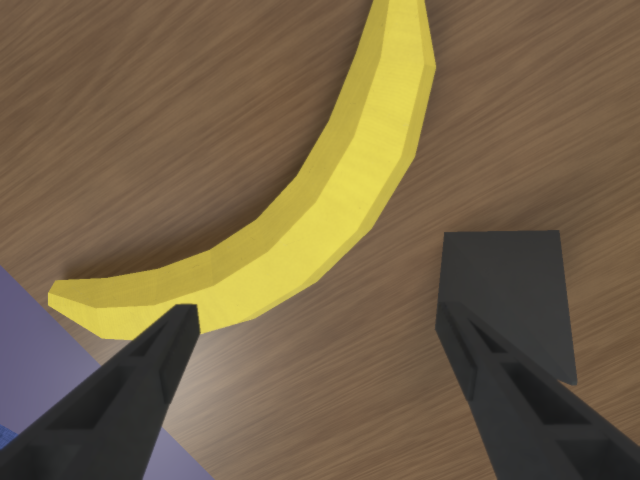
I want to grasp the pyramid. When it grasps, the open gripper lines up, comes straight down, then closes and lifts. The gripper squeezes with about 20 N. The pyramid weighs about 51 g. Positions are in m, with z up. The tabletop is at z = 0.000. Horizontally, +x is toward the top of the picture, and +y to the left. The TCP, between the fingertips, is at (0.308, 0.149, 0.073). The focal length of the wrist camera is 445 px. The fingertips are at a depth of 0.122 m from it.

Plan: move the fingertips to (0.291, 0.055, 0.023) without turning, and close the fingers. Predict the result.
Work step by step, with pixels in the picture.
Open fingertips: (473, 285) and (638, 283)
Their height above the table: 0.023 m
Way in: clear.
The fingers overlap it by 0.029 m from their tips.
Width at the pads: 0.032 m
Once gripped, the pads press on it about 20° from head-on.
Weight: about 51 g
Center of mass: (509, 301), 0.011 m horizontally from the middle of where it's gripped
The pads can hold that.
Answer: It's held firmly, and lifts cleanly.

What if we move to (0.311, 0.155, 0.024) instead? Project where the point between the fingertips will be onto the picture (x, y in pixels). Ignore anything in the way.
(300, 238)

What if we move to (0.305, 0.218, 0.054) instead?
(98, 294)

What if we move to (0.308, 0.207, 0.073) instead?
(102, 318)

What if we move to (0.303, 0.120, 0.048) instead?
(403, 289)

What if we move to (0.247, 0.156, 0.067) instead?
(296, 460)

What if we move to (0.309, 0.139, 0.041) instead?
(347, 263)

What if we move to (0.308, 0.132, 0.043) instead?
(367, 269)
